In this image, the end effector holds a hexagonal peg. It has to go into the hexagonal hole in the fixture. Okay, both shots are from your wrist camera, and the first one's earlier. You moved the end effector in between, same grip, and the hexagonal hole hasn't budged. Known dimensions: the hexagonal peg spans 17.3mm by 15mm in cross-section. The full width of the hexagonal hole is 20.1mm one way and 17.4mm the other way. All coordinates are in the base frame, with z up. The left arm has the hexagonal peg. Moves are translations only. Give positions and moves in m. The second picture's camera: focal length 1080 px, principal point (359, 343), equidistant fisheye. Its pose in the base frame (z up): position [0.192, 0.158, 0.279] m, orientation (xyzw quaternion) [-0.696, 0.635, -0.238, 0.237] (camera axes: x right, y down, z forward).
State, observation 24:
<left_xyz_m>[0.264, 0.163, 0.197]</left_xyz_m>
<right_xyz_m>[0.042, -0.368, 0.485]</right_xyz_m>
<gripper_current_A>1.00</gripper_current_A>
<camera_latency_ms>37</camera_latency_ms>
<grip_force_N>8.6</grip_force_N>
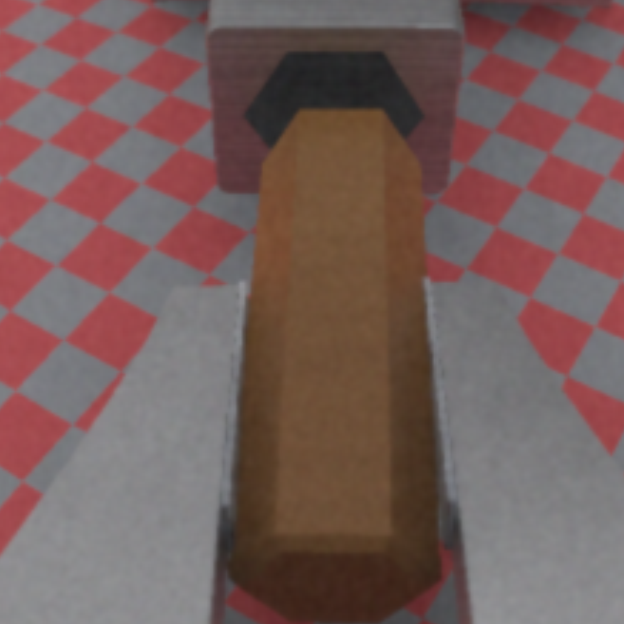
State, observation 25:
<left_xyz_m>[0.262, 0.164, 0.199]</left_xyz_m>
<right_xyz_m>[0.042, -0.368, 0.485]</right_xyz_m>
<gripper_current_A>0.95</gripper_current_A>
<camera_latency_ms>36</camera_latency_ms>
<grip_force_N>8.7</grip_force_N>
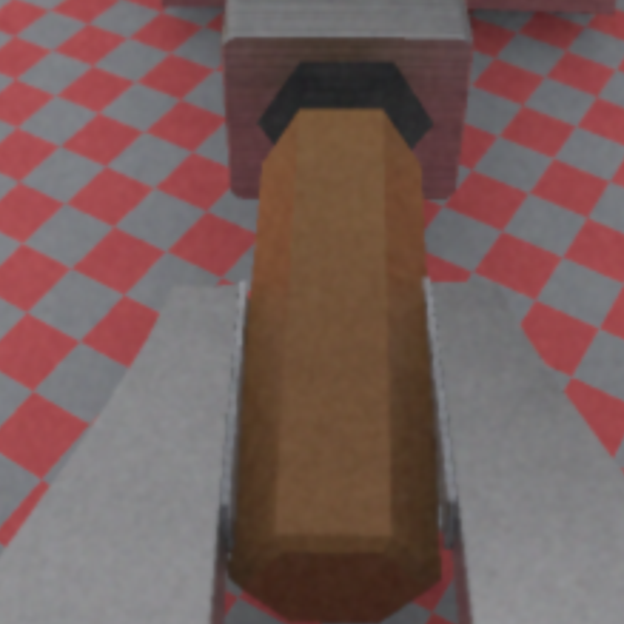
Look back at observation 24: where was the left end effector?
[0.264, 0.163, 0.197]
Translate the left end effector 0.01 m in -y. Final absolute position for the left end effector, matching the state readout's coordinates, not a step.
[0.262, 0.154, 0.199]
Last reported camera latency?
36 ms
